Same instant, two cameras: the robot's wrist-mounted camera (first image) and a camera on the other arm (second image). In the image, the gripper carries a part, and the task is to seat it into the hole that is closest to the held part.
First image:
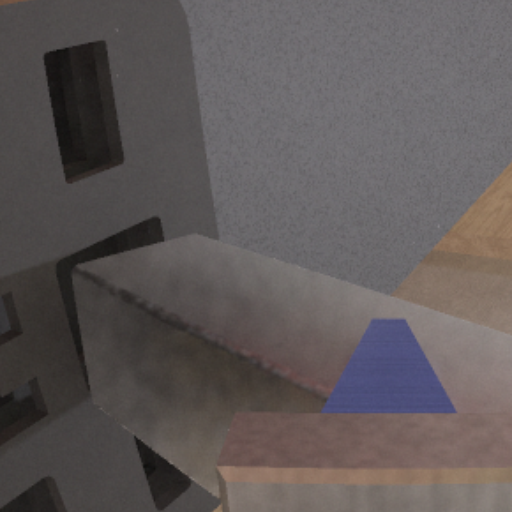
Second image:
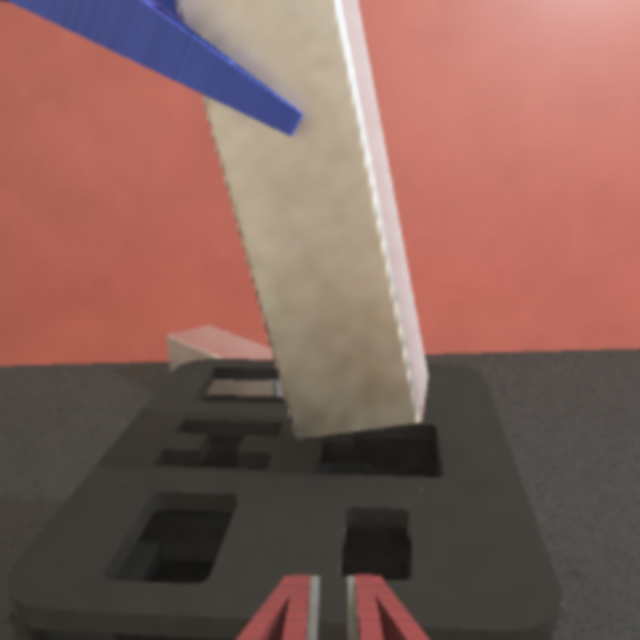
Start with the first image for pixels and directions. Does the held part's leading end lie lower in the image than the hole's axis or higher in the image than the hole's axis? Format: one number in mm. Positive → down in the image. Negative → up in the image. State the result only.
2.6

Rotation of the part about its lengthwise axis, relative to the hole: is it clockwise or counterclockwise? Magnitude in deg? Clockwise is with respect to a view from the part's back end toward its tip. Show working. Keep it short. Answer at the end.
Across its tip, its midline runs from (136, 252) to (152, 378)
Matched to the hole, that would run from (130, 253) to (157, 376)
So it's rolled about 6° clockwise
So: 6° clockwise

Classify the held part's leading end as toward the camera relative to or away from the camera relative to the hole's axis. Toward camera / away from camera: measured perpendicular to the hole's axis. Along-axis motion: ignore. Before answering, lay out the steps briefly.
The first image: tip at (143, 317), hole at (123, 302)
The second image: tip at (365, 408), hole at (379, 447)
Let g be the gap along the axis, d the offset away from the first image's camera, and s the offset downward in the first image
s ≈ 2.6 mm
In the first image it looks 6.0 mm out along the axis: 0.66 g + 0.75 d - 0.01 s = 6.0
In the second image it looks 11.9 mm out along the axis: 0.9 g - 0.24 d - 0.36 s = 11.9
Solving: g = 13.3 mm, d = -3.7 mm
So: toward

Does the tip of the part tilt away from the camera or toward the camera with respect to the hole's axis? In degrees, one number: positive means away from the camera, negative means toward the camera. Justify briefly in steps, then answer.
Tip at (143, 317)
50 mm back along its center line: (263, 379)
If it were straight, that would be at (299, 355)
The difference has a component of 25.1 px toward the camera
At about 2.76 px/mm, that's 25.1 / 2.76 = 9.1 mm
Its back end leans asin(9.1 / 50) = 10° that way, so its tip points away from the camera
So: 10

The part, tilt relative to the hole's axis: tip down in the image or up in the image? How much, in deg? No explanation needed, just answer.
7° up

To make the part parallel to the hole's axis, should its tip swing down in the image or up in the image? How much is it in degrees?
7° down
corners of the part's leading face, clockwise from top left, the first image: (73, 269), (193, 236), (205, 358), (95, 399)
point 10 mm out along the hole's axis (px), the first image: (147, 307)
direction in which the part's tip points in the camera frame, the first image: [-0.73, -0.25, 0.63]
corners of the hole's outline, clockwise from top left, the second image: (324, 421), (436, 424), (444, 477), (313, 473)
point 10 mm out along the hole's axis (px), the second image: (380, 418)
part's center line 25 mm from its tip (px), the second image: (347, 330)
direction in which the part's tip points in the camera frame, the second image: [0.22, 0.90, 0.39]
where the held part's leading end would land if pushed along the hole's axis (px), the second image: (364, 447)
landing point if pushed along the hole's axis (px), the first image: (111, 309)
